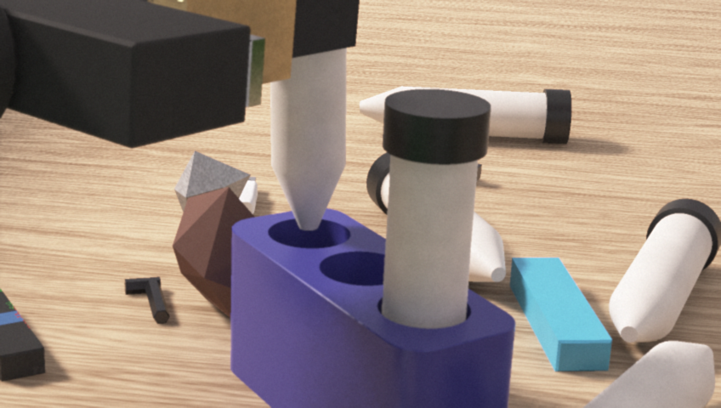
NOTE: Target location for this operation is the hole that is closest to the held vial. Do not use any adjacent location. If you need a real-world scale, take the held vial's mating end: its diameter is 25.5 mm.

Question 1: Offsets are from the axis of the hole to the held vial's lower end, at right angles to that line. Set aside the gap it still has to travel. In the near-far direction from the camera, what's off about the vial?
It's too far from the camera.

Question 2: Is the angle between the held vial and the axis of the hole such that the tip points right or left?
right

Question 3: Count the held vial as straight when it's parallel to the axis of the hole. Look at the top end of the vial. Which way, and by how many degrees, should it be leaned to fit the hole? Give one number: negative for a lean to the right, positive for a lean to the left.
-2°

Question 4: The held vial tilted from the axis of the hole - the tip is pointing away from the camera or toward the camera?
toward

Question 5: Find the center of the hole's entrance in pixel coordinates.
(309, 232)

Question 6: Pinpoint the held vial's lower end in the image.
(308, 227)

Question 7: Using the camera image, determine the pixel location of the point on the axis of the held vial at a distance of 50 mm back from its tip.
(308, 86)

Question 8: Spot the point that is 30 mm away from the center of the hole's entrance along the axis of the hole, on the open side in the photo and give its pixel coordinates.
(312, 149)

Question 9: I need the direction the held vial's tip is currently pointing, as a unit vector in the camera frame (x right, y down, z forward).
[-0.01, 0.95, 0.32]

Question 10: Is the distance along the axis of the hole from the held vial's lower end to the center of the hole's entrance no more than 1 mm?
yes

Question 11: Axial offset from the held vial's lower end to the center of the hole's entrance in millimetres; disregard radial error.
0 mm

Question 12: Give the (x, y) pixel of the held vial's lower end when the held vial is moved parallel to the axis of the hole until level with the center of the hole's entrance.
(308, 228)
